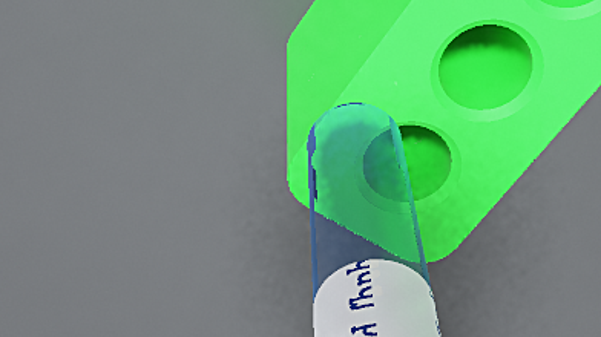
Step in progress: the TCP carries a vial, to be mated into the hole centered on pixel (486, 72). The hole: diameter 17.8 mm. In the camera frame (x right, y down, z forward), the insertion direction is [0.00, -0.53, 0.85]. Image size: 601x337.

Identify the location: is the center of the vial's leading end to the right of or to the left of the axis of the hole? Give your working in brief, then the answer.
Tip at (353, 142), hole at (486, 72)
Gap along the axis ≈ 17.8 mm
Pushed straight in, it lands at (348, 96)
Its miss has a component of 140.0 px left
Scale that way ≈ 5.35 px/mm
Offset = 140.0 / 5.35 = 26.2 mm
Answer: Left
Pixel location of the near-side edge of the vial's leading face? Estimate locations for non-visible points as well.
(343, 105)
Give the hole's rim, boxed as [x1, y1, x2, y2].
[439, 28, 534, 113]
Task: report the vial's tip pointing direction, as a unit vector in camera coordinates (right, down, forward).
[0.00, -0.51, 0.86]
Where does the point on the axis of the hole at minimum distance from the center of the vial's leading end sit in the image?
(502, 116)
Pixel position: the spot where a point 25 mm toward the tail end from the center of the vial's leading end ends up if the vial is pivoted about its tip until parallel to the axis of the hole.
(362, 220)
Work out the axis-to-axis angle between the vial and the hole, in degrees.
1
